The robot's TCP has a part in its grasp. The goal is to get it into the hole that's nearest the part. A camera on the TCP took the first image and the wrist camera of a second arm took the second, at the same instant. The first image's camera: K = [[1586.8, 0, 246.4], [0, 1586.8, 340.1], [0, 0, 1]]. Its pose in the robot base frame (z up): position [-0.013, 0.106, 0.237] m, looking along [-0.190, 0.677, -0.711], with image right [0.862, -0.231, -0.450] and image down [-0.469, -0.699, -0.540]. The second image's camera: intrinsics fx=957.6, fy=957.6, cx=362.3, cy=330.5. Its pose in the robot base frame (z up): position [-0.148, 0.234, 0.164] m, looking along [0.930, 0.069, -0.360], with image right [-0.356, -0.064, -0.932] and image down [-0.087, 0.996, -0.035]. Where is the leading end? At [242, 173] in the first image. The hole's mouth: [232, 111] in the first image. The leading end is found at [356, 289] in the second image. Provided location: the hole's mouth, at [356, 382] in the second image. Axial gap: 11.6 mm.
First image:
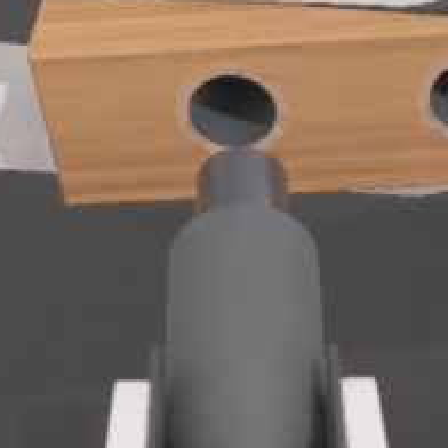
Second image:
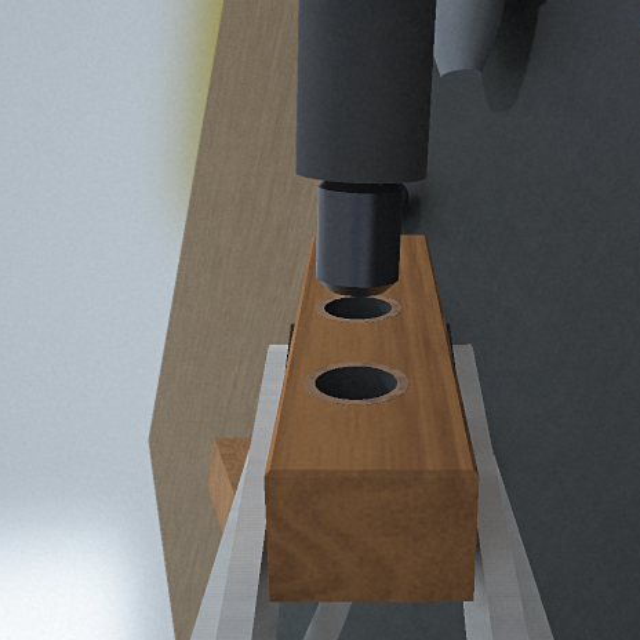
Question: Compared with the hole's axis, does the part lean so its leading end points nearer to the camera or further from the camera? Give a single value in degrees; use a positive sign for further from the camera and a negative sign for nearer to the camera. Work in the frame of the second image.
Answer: -4
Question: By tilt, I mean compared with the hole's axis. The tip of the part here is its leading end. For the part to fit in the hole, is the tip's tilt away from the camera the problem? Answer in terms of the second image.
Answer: No
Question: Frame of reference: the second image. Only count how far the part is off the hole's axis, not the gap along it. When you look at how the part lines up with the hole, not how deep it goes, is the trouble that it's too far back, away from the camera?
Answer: Yes
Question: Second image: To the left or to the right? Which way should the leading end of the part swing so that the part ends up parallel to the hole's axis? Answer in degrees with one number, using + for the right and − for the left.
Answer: 2
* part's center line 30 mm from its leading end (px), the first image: [245, 372]
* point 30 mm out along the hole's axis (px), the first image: [209, 285]
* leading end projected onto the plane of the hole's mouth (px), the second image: [357, 376]
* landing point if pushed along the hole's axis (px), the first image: [249, 111]
